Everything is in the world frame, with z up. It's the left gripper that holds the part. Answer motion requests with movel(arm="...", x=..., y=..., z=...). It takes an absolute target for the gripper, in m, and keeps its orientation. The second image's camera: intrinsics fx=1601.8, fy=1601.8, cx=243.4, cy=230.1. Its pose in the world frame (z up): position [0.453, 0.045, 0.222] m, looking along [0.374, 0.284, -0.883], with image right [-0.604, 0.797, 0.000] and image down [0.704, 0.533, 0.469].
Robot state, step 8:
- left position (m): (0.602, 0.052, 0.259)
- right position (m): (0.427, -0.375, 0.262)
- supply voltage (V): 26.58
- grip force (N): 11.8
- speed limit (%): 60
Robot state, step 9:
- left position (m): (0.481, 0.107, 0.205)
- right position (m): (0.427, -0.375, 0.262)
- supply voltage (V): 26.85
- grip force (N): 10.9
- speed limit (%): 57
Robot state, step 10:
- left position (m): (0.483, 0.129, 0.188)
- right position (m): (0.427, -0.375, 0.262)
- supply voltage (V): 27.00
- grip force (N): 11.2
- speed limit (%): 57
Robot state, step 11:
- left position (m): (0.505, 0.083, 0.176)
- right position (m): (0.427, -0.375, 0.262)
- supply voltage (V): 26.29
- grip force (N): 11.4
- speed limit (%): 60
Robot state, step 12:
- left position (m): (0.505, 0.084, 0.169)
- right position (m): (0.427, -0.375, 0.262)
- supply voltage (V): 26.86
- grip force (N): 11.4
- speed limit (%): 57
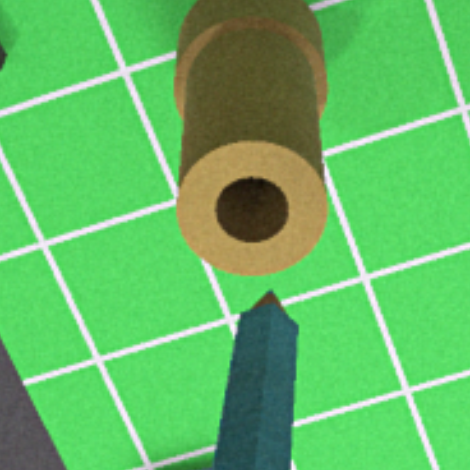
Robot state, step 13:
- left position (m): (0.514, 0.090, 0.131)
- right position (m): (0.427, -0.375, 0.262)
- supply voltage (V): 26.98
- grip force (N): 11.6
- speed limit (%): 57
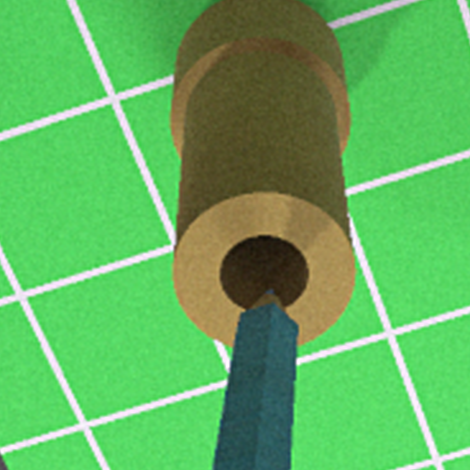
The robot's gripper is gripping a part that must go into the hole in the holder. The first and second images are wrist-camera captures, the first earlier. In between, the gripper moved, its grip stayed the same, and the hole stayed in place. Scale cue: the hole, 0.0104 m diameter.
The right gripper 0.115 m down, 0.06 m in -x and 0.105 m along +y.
movel(arm="right", x=0.367, y=-0.270, z=0.147)
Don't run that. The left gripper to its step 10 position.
movel(arm="left", x=0.483, y=0.129, z=0.188)
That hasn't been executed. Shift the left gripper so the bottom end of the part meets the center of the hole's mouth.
movel(arm="left", x=0.514, y=0.089, z=0.128)
